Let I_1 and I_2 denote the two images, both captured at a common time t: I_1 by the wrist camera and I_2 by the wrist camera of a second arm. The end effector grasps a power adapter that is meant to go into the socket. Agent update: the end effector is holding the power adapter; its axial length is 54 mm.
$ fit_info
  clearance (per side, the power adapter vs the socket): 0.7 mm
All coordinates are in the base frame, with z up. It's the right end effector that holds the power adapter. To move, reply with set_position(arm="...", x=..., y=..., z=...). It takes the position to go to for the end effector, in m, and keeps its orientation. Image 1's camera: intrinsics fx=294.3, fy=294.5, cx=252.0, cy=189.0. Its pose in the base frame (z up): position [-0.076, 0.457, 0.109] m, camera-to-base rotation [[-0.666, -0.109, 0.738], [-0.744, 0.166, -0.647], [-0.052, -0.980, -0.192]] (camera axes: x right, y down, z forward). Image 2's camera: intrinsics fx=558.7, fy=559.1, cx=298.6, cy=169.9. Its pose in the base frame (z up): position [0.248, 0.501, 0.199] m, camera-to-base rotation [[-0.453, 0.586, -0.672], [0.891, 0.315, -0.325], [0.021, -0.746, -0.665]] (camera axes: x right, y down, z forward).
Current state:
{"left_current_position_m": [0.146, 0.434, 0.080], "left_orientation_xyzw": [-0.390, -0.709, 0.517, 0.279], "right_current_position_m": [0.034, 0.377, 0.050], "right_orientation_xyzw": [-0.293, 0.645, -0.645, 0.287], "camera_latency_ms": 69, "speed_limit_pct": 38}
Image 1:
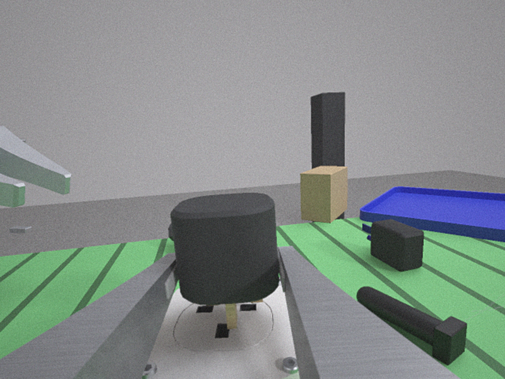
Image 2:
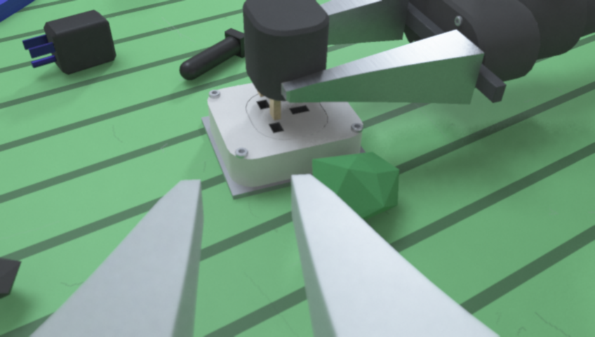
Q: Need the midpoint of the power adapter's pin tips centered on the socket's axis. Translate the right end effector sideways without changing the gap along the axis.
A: set_position(arm="right", x=0.038, y=0.380, z=0.050)

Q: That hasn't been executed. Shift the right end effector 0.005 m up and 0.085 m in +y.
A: set_position(arm="right", x=0.034, y=0.462, z=0.055)
